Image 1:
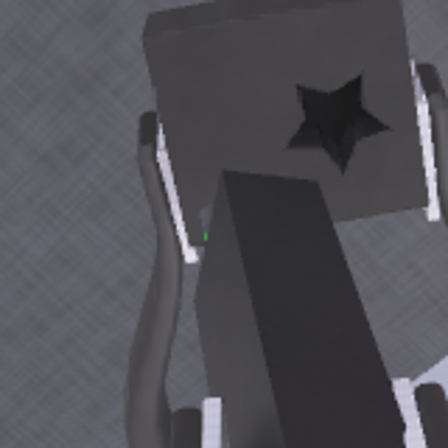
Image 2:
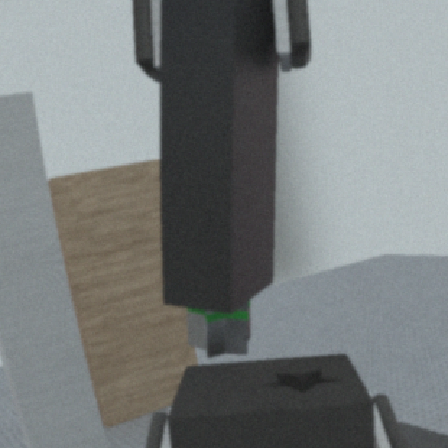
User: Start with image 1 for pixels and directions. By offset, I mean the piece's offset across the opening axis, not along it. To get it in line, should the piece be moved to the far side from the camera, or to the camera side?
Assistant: To the camera side, 7.6 mm.
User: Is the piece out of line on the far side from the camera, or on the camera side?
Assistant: On the far side from the camera, 7.6 mm.
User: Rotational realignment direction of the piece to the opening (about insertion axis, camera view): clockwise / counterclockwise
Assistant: counterclockwise
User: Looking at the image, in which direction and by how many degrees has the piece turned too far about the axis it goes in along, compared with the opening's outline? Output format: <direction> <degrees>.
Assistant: clockwise 21.8
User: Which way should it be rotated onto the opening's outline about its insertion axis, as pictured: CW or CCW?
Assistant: CCW
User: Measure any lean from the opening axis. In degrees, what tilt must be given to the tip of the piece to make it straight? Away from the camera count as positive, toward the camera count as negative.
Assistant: +7.8°
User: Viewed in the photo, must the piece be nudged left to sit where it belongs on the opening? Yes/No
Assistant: No
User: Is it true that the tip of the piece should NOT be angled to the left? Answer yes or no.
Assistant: yes
